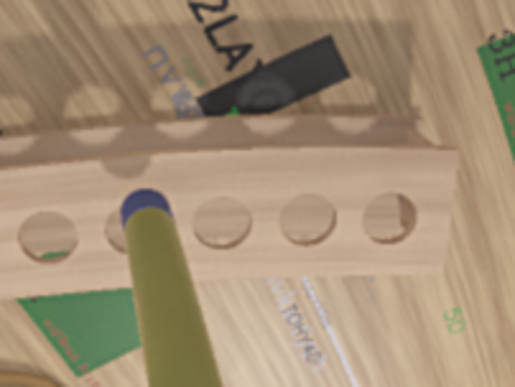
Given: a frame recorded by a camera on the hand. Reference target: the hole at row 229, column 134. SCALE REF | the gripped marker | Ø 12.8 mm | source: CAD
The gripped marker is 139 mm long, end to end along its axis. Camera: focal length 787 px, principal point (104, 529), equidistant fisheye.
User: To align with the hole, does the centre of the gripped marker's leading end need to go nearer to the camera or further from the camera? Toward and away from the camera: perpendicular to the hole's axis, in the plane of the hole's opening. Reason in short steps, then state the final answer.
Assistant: Leading end at (145, 209), hole at (134, 229)
Gap along the axis ≈ 10.9 mm
Pushed straight in, it lands at (143, 193)
Its miss has a component of 34.8 px nearer to the camera
Scale that way ≈ 3.34 px/mm
Offset = 34.8 / 3.34 = 10.4 mm
So: further
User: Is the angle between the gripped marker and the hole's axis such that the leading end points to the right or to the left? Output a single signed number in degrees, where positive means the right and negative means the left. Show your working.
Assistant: Leading end at (145, 209)
50 mm back along its center line: (167, 305)
If it were straight, that would be at (155, 306)
The difference has a component of 11.8 px to the right
At about 5.0 px/mm, that's 11.8 / 5.0 = 2.4 mm
Its back end leans asin(2.4 / 50) = 3° that way, so its leading end points to the left
So: -3
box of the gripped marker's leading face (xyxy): [123, 190, 166, 228]
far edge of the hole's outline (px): (137, 255)
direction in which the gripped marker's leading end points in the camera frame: [-0.05, -0.72, 0.69]
